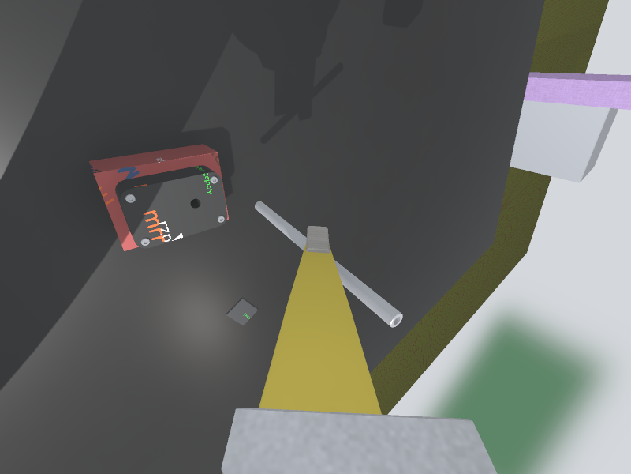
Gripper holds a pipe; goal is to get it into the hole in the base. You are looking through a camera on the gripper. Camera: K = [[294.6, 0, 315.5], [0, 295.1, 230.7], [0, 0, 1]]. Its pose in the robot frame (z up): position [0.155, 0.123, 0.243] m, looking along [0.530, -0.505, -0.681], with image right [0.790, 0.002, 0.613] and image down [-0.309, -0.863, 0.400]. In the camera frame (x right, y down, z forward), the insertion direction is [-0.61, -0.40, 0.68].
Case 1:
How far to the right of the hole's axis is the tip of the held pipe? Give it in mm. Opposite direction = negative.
36
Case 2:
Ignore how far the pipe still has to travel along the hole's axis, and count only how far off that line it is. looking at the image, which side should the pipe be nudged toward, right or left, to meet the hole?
left
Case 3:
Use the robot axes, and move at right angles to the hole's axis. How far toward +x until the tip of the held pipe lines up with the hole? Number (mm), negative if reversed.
-36
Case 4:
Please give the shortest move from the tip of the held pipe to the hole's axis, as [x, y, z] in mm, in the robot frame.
[-35.9, 3.7, 0.0]
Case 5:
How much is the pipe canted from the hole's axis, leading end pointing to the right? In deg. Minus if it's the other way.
4.0
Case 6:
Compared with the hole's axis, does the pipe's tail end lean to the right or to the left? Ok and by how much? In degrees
4.0 degrees left
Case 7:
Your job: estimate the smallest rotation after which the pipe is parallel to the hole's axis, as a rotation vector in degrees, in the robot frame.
[1, 4, 0]
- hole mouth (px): [195, 203]
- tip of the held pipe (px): [259, 205]
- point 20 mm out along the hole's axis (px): [206, 214]
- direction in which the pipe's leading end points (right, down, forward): [-0.56, -0.41, 0.72]
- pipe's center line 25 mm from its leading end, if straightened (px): [277, 219]
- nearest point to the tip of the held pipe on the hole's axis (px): [207, 215]
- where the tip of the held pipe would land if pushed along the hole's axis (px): [244, 195]
